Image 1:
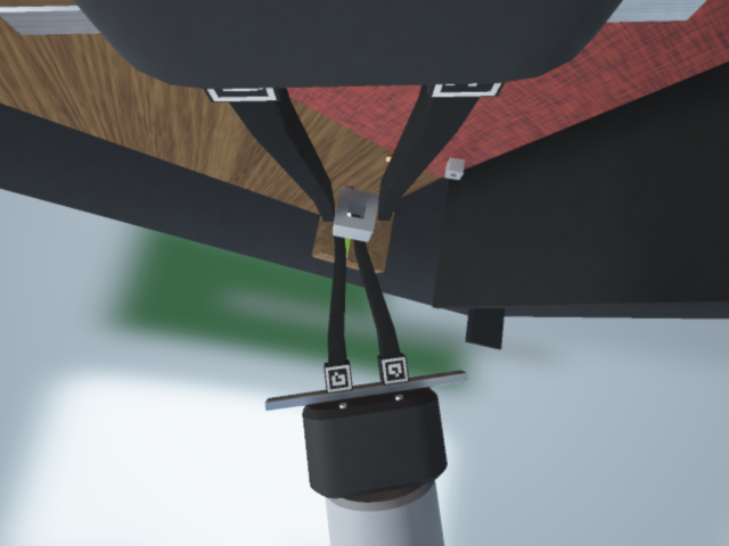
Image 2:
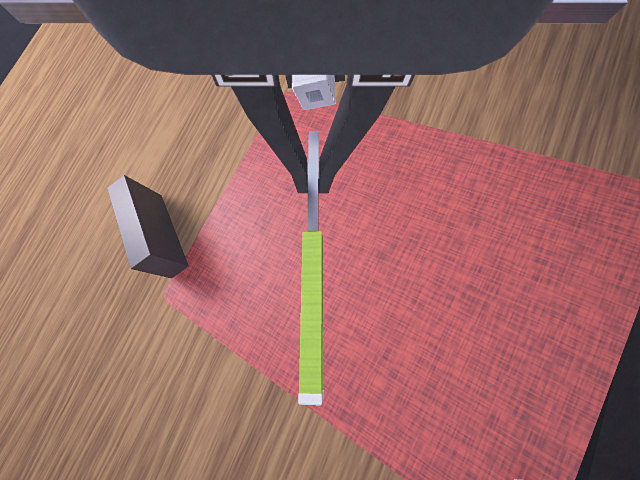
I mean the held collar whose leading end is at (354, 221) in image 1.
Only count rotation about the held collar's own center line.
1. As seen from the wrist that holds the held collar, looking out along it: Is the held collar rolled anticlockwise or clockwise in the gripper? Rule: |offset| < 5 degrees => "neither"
clockwise

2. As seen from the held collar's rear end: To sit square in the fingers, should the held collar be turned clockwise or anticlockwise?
anticlockwise
